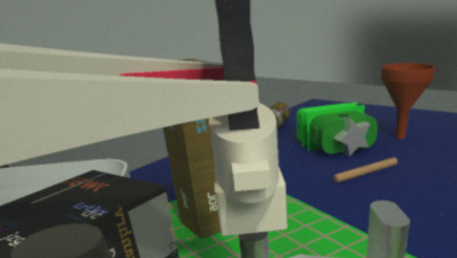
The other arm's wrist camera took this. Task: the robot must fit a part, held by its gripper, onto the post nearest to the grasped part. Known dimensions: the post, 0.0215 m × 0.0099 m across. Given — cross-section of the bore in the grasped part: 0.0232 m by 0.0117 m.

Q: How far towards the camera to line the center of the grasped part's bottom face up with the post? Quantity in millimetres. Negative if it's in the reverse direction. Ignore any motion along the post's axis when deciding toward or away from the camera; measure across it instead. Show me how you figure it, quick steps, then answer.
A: Bottom at [250, 210], post at [251, 226]
Gap along the axis ≈ 6.2 mm
Pushed straight on, it lands at [252, 226]
Its miss has a component of 0.1 px away from the camera
Scale that way ≈ 1.35 px/mm
Offset = 0.1 / 1.35 = 0.1 mm
=> +0.1
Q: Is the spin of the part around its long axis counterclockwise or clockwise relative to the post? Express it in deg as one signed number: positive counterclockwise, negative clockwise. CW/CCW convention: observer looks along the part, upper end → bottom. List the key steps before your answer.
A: Across its bottom, its midline runs from [220, 213] to [280, 207]
Matched to the post, that would run from [220, 213] to [280, 207]
So it's rolled about 0°
=> 0
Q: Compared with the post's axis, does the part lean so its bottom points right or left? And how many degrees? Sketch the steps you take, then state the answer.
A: Bottom at [250, 210]
50 mm back along its center line: [235, 47]
If it were straight, that would be at [236, 47]
The difference has a component of 1.2 px left
At about 3.63 px/mm, that's 1.2 / 3.63 = 0.3 mm
Its upper end leans asin(0.3 / 50) = 0° that way
=> 0°
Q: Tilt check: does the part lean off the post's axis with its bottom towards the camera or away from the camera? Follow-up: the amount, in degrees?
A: 0°
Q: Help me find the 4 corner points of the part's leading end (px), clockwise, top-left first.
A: [219, 194], [275, 189], [288, 229], [221, 236]
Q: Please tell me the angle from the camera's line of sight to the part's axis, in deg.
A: 64
